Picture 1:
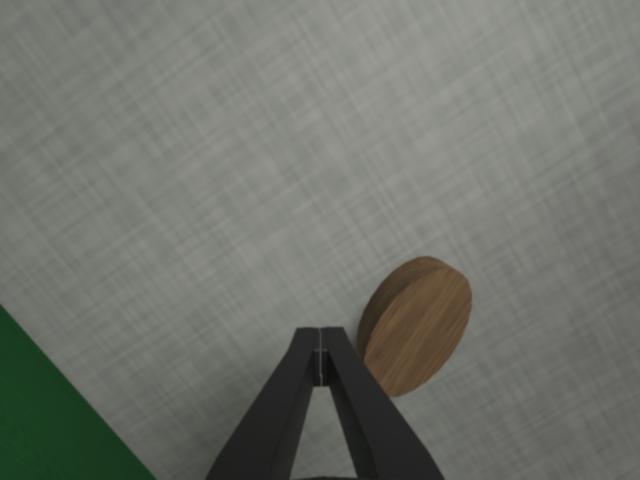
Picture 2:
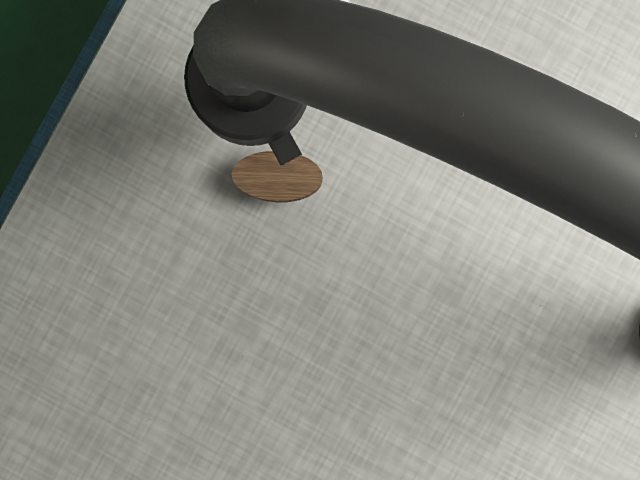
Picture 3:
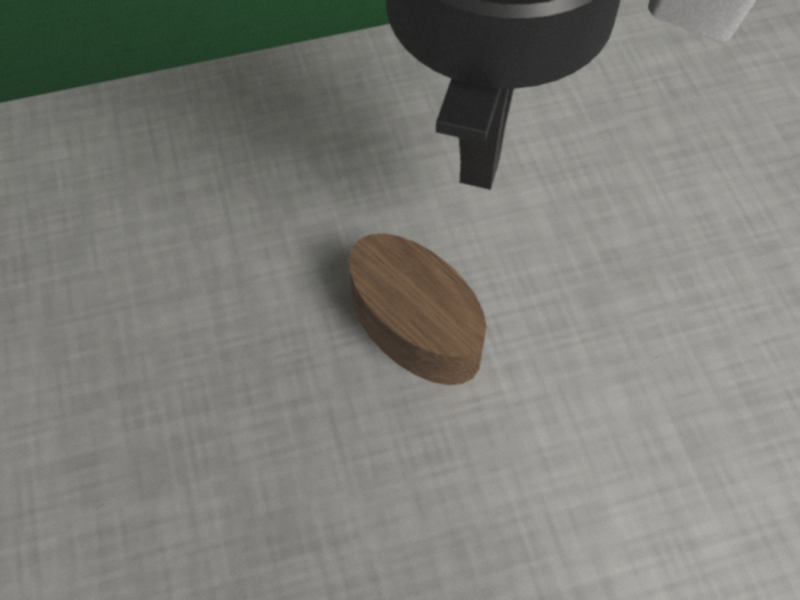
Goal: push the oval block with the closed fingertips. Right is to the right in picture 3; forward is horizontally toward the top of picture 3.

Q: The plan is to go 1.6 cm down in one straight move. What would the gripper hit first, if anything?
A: Nothing
